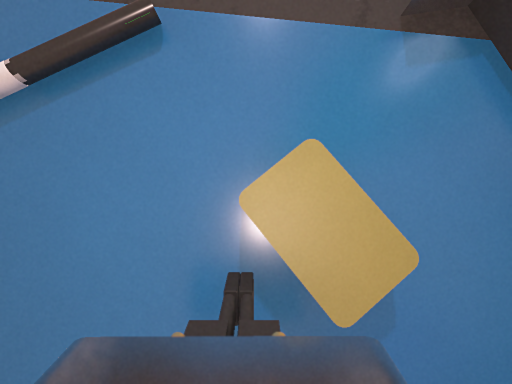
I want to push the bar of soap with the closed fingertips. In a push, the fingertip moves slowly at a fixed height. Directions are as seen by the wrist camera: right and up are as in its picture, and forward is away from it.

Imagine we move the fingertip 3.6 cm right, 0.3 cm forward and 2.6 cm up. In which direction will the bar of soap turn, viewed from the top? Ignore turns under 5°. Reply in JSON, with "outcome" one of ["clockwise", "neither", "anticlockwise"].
{"outcome": "neither"}
